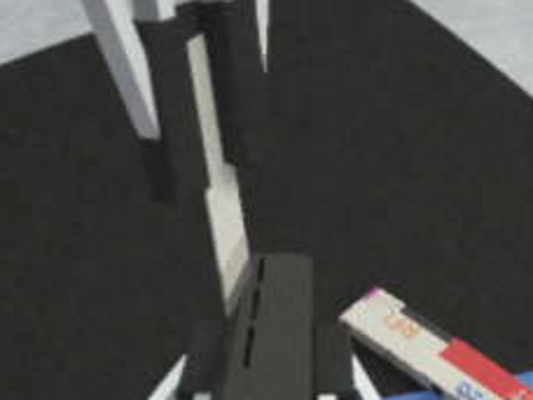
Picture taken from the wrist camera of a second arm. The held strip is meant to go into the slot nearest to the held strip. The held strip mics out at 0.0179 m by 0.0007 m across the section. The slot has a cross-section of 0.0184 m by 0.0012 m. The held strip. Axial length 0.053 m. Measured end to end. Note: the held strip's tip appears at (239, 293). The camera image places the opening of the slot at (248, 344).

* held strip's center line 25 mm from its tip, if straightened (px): (235, 174)

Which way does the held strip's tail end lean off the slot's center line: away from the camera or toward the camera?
toward

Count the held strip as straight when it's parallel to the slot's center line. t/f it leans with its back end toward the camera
true
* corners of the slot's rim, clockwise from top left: (249, 325), (254, 325), (248, 366), (242, 366)
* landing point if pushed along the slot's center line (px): (241, 343)
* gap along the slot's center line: 11.6 mm

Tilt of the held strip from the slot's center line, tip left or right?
right

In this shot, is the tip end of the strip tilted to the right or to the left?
It's tilted to the right.
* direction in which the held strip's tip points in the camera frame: [0.11, 0.79, 0.60]
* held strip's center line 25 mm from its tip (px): (220, 180)

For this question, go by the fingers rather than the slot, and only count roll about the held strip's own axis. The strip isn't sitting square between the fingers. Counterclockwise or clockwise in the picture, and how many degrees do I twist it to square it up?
Clockwise, 27°
